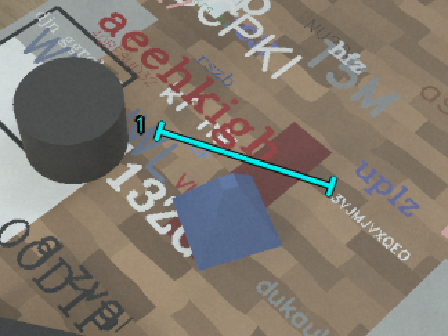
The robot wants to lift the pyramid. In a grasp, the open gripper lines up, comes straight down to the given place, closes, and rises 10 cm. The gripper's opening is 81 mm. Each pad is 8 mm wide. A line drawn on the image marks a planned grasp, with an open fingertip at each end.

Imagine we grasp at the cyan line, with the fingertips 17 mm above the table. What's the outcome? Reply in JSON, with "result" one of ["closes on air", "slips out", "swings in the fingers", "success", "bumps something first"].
{"result": "closes on air"}
